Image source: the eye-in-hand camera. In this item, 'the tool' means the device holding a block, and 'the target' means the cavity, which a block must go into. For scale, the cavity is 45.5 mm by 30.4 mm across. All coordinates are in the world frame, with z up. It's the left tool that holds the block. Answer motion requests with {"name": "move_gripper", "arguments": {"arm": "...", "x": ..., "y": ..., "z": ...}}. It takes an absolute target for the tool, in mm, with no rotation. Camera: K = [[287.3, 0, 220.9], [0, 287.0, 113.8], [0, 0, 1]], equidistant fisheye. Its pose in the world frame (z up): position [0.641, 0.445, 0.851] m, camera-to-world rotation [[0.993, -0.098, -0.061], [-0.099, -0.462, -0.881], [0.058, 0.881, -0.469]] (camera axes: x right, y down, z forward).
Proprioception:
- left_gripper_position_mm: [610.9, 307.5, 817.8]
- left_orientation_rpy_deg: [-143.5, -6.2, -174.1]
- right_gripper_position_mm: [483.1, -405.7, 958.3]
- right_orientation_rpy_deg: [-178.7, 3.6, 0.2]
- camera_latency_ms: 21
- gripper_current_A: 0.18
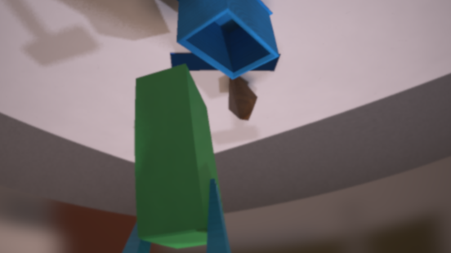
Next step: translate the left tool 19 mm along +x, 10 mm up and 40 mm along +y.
{"name": "move_gripper", "arguments": {"arm": "left", "x": 629.9, "y": 347.5, "z": 827.8}}
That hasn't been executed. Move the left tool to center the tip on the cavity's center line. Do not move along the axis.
{"name": "move_gripper", "arguments": {"arm": "left", "x": 646.4, "y": 314.4, "z": 817.8}}
